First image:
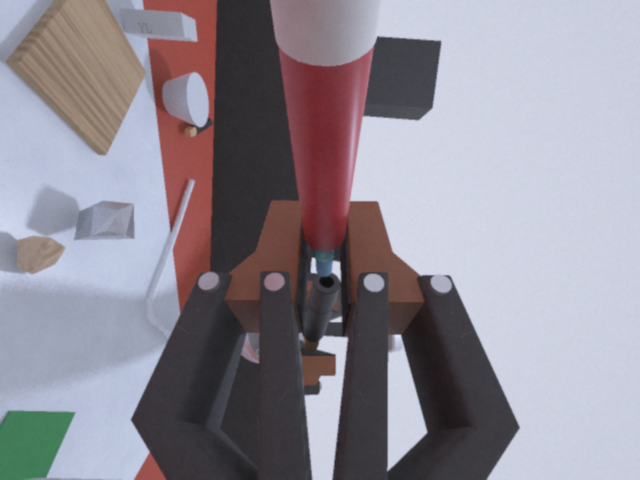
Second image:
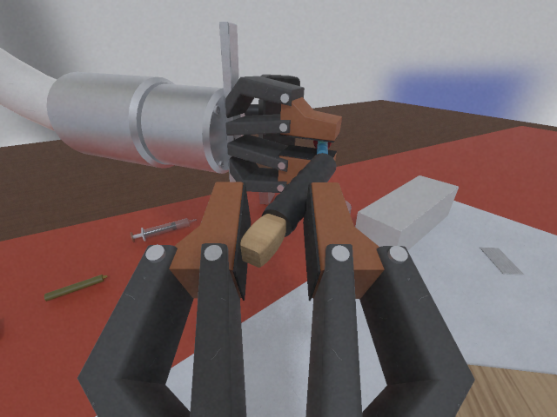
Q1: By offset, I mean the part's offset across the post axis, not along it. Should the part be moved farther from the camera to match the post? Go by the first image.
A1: No
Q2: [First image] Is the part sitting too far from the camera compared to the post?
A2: Yes
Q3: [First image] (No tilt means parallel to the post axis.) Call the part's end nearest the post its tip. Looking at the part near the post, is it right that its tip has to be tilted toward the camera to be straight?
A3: Yes
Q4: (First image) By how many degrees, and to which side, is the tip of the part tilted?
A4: 8° to the right
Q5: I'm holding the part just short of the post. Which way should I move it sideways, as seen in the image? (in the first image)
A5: Left.
